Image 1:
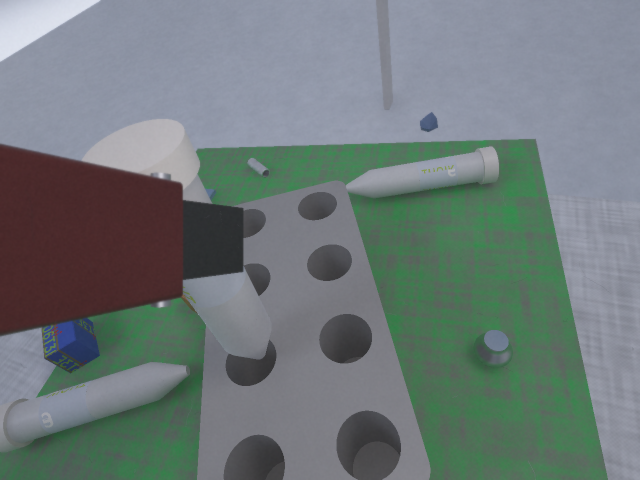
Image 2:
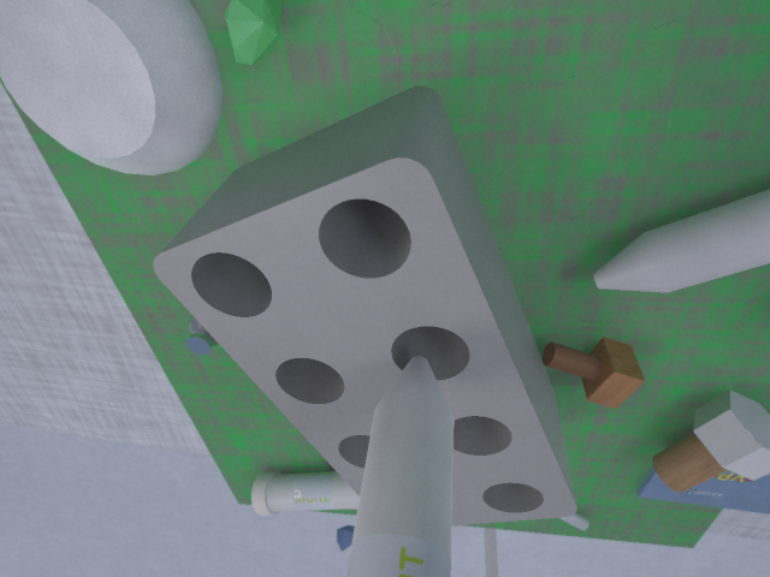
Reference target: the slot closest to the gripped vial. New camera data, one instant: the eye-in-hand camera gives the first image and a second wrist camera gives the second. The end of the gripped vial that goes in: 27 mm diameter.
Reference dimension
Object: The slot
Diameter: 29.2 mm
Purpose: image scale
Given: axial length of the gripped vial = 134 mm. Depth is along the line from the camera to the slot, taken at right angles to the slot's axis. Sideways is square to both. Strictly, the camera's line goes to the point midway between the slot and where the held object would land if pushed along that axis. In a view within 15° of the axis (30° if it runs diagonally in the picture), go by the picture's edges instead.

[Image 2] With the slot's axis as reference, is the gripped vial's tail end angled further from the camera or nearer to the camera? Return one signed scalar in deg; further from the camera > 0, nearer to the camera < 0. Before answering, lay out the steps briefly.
Tip at (419, 361)
50 mm back along its center line: (406, 493)
If it were straight, that would be at (406, 488)
The difference has a component of 4.9 px further from the camera
At about 1.69 px/mm, that's 4.9 / 1.69 = 2.9 mm
Its tail end leans asin(2.9 / 50) = 3° that way, so its tip points nearer to the camera
=> 3
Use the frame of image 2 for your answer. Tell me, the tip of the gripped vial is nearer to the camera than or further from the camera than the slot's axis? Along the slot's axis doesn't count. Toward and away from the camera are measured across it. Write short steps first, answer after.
Image 2: tip at (419, 361), slot at (430, 354)
Image 1: tip at (259, 353), slot at (250, 359)
Let g be the gap along the axis, d the offset away from image 2's camera, and s the offset to the right in image 2
s ≈ -3.8 mm
In image 2 it looks 3.0 mm out along the axis: 0.73 g + 0.68 d + 0.01 s = 3.0
In image 1 it looks 5.5 mm across the axis (right is positive): 0.85 d - 0.52 s = 5.5
Solving: g = 0.3 mm, d = 4.1 mm
=> further
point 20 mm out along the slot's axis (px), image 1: (238, 343)
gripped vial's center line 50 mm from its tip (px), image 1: (228, 302)
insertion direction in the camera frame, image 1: [0.19, 0.64, 0.75]
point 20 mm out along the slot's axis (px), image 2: (426, 398)
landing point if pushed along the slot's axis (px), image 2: (419, 361)
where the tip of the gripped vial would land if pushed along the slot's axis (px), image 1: (259, 354)
